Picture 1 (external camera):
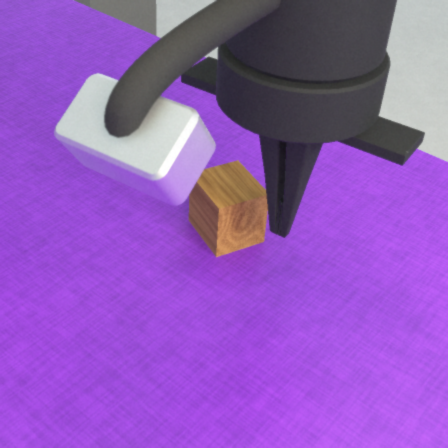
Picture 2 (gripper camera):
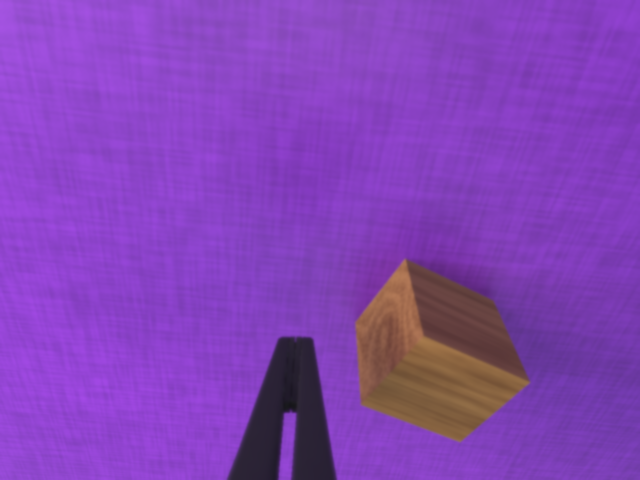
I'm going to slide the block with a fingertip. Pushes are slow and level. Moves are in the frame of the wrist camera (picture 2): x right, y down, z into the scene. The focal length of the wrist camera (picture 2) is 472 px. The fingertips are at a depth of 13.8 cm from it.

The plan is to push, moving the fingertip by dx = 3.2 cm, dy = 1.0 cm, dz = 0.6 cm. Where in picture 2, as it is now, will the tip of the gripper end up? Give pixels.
(400, 370)

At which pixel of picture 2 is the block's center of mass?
(432, 348)

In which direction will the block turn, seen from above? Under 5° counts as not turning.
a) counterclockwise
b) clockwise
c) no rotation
c

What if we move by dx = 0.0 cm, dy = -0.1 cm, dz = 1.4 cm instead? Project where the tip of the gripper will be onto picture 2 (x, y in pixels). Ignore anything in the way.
(298, 328)

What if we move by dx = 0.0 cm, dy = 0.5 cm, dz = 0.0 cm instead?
(296, 359)

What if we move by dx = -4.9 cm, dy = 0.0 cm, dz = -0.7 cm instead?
(118, 346)

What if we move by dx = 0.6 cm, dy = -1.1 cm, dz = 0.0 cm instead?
(317, 303)
